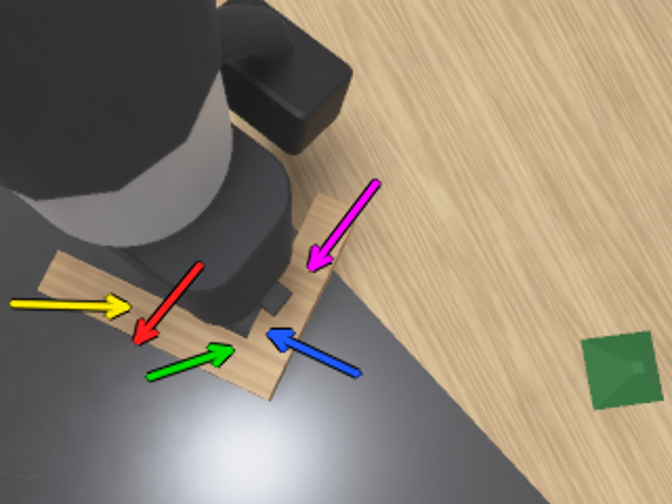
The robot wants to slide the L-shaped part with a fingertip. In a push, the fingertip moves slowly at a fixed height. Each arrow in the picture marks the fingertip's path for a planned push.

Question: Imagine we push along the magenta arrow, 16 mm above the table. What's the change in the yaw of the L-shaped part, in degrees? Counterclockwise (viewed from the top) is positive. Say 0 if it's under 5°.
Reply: -8
